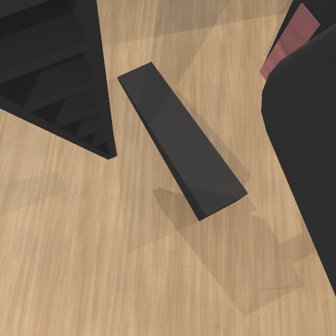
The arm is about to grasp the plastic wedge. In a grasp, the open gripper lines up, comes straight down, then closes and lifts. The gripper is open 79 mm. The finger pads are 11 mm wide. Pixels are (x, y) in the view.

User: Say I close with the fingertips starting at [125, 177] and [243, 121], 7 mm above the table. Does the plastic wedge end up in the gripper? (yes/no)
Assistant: yes
